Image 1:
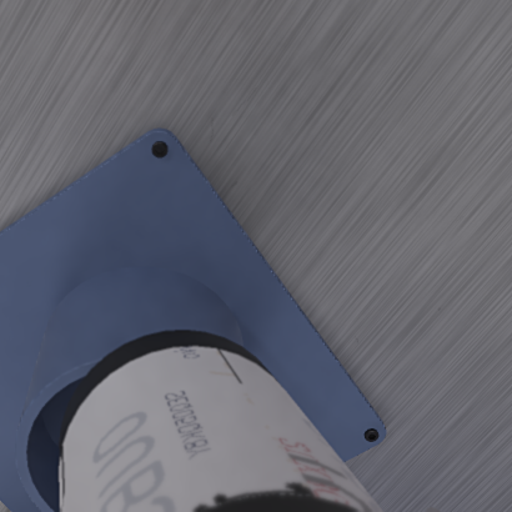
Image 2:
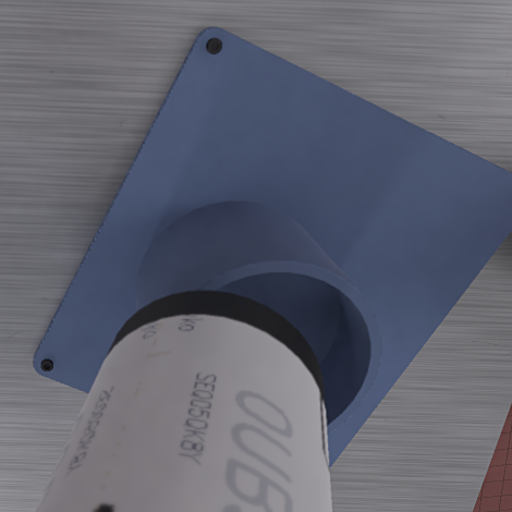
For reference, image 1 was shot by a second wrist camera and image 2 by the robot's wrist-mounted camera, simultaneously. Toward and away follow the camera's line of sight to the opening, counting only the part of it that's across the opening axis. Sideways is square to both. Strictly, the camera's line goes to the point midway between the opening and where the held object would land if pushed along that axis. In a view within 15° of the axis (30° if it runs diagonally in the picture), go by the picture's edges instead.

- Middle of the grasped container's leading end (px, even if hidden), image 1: (175, 439)
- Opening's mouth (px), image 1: (136, 459)
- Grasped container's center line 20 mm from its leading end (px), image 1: (188, 475)
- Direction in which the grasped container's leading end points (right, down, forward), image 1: [-0.15, -0.15, 0.98]
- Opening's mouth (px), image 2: (266, 365)
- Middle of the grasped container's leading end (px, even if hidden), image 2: (211, 382)
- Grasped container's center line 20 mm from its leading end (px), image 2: (202, 425)
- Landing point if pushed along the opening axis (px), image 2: (203, 361)
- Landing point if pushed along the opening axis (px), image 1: (175, 413)
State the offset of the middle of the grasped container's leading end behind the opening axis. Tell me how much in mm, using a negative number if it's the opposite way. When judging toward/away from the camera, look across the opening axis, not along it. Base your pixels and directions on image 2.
-9
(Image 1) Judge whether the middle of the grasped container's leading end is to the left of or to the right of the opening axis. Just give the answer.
Right
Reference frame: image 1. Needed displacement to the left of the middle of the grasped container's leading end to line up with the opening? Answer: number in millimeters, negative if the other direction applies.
+10
